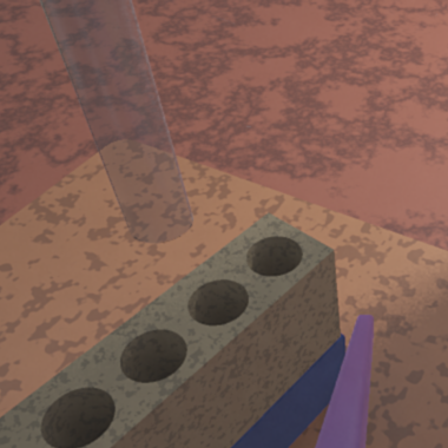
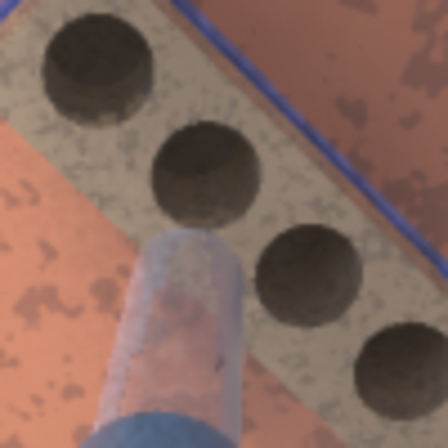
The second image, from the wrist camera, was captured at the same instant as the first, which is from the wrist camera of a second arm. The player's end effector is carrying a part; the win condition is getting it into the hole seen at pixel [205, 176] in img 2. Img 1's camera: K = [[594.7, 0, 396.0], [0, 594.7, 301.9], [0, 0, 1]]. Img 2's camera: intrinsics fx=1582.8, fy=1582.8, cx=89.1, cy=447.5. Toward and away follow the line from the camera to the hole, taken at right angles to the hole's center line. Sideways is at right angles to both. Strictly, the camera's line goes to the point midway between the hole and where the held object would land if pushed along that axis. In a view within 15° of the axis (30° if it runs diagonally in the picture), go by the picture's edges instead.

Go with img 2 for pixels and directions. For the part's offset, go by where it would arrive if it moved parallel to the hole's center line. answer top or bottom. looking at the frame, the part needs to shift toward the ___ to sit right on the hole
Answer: top
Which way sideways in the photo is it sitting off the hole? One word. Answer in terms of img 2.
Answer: left
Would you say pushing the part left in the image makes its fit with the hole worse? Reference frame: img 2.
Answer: Yes
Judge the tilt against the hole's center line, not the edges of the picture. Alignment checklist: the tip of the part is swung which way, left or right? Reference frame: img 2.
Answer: right
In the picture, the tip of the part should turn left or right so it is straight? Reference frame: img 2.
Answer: left
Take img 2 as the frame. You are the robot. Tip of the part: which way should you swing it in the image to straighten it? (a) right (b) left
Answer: b
